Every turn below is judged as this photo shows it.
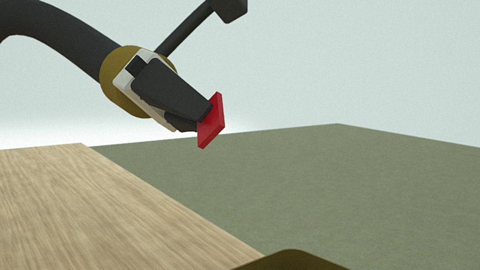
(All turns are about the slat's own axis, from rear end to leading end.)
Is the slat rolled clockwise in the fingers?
No
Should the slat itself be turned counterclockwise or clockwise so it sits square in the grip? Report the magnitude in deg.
16 degrees clockwise
